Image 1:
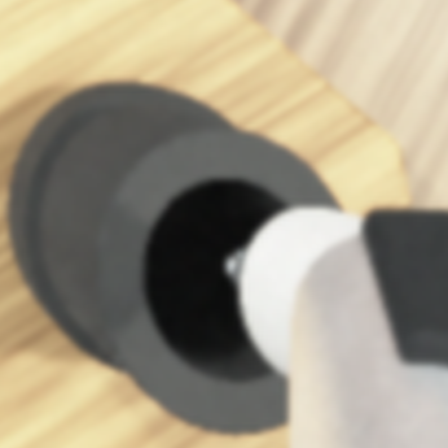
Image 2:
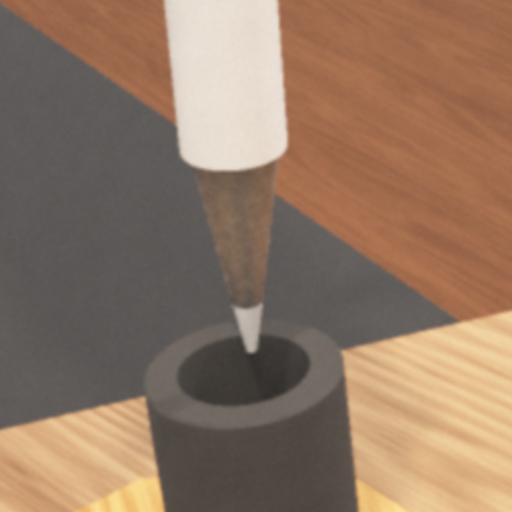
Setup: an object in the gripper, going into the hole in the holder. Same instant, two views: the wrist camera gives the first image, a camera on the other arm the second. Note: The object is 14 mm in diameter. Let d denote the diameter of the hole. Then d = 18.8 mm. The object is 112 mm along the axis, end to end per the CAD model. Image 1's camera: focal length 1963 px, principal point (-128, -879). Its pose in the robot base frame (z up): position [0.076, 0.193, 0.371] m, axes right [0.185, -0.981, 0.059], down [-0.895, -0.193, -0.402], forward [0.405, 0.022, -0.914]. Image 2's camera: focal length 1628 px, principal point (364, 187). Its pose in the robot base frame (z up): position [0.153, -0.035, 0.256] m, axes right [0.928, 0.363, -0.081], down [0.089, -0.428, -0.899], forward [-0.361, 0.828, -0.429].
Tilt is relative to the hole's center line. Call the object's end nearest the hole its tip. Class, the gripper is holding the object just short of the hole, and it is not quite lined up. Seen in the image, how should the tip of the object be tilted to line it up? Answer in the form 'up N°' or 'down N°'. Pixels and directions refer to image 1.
up 2.4°
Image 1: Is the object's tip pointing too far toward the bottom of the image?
Yes
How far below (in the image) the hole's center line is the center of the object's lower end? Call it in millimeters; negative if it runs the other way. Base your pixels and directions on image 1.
-1.5
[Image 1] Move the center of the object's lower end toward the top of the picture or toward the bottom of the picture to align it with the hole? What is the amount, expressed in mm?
down, 1.5 mm
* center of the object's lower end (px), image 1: (235, 265)
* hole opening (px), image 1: (231, 278)
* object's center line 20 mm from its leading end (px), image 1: (285, 284)
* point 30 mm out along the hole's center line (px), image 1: (305, 324)
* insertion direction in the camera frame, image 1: [-0.06, 0.40, 0.91]
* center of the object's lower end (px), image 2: (251, 349)
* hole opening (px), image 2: (243, 369)
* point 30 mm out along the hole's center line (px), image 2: (217, 176)
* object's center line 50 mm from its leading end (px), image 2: (222, 12)
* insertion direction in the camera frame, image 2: [0.08, 0.90, 0.43]
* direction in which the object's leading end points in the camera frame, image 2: [0.04, 0.89, 0.45]
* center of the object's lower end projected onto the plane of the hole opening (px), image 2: (254, 368)
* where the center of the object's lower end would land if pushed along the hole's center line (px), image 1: (228, 261)
